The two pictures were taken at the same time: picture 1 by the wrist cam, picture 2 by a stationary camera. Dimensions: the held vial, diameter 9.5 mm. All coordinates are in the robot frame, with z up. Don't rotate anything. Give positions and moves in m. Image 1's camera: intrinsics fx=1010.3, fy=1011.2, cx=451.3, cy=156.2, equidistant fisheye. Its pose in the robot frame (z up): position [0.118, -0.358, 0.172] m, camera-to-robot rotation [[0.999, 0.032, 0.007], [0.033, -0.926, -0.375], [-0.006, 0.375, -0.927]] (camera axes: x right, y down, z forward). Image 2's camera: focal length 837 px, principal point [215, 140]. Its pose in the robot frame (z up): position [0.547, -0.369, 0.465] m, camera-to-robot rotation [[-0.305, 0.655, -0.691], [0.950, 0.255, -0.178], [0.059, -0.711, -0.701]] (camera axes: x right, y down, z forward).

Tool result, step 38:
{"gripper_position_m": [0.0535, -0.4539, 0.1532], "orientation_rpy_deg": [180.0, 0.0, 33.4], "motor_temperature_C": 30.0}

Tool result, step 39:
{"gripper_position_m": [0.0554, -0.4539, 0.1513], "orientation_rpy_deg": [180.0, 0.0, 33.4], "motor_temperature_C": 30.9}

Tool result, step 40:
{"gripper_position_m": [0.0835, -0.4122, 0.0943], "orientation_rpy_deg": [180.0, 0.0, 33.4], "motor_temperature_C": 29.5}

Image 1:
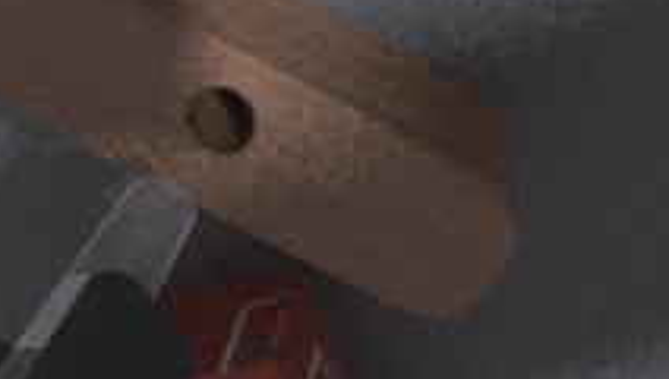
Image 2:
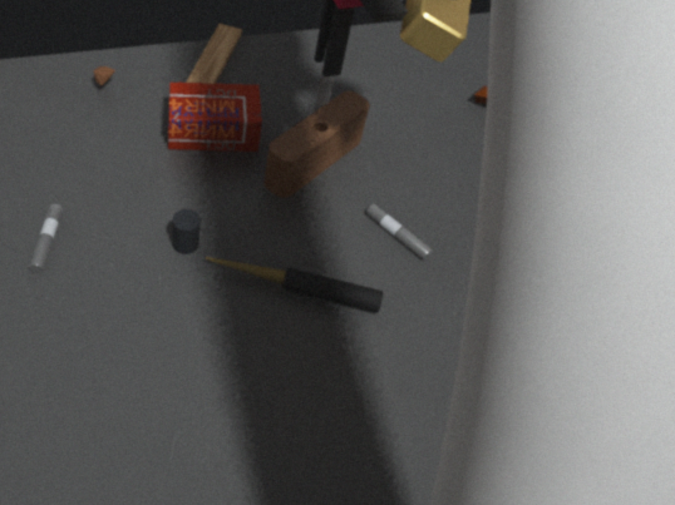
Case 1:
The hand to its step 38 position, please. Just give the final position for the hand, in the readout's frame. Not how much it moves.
[0.0535, -0.4539, 0.1532]

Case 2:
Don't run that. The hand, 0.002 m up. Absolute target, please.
[0.0835, -0.4122, 0.0963]

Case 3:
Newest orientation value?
[180.0, 0.0, 33.4]
